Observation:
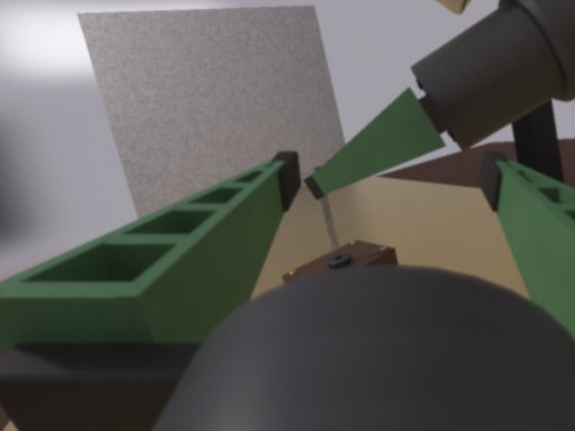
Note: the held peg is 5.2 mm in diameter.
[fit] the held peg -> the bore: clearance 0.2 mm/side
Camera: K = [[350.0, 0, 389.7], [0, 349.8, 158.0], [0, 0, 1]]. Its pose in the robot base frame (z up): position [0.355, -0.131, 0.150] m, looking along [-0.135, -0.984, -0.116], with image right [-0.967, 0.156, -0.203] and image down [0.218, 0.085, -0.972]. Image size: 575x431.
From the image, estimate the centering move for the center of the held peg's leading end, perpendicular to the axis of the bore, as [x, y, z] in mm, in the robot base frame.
[-0.9, 1.1, 0.0]

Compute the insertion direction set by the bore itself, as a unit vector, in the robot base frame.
[0.00, 0.00, -1.00]

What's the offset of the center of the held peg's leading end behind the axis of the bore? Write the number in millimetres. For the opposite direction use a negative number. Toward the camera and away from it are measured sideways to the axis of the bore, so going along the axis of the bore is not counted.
1

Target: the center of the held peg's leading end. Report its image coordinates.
(335, 247)

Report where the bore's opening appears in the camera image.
(339, 257)

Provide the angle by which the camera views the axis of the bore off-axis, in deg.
70°

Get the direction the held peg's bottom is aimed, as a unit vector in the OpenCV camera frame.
[0.20, 0.97, 0.12]

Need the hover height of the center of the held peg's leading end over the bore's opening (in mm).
7 mm

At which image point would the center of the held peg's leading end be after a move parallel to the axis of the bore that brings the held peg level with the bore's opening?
(337, 257)

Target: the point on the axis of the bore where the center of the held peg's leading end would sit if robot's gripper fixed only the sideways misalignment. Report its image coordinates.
(336, 247)
